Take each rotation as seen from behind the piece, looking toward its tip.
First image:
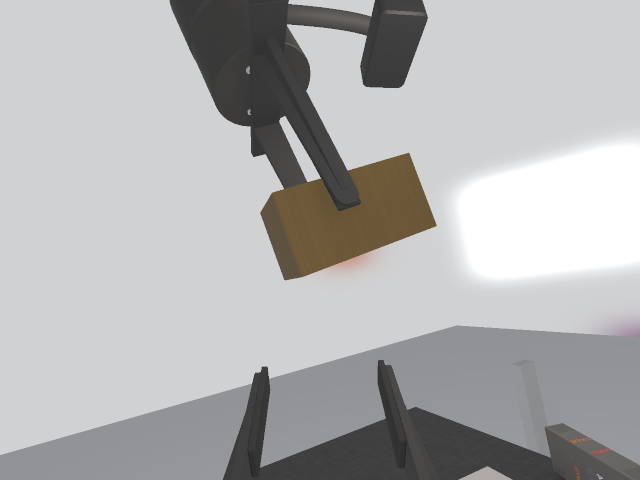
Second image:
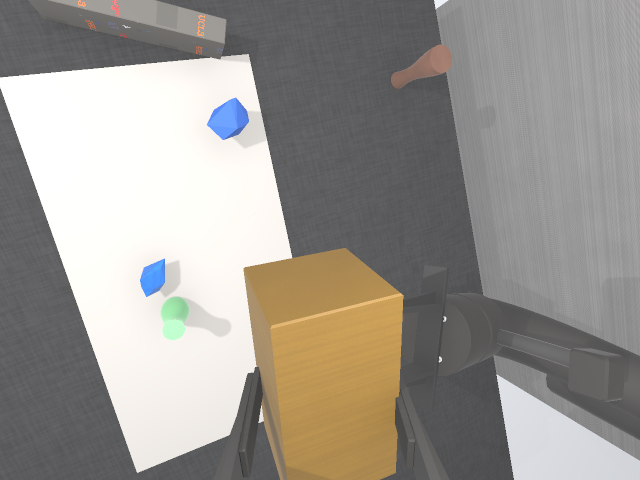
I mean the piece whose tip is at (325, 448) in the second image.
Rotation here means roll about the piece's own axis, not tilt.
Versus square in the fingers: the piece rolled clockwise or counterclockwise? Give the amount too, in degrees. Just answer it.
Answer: 19° counterclockwise
